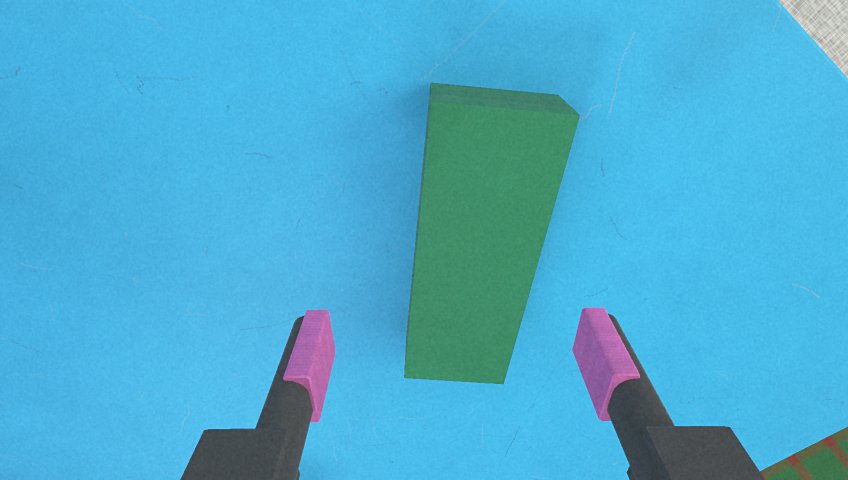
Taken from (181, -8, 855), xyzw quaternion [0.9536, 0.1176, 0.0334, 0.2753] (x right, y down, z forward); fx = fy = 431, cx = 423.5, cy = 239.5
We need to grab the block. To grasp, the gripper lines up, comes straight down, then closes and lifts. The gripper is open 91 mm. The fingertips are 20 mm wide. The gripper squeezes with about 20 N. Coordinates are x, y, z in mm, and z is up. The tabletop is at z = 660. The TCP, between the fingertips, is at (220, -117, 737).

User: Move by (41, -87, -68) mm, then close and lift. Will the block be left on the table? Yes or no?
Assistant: Yes

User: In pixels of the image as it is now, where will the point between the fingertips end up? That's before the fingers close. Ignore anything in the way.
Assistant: (471, 363)

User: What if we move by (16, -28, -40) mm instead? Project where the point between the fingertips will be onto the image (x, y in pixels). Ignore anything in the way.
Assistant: (464, 319)

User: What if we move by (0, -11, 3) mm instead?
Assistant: (446, 356)

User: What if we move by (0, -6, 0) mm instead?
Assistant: (449, 342)

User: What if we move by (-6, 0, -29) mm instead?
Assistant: (436, 280)
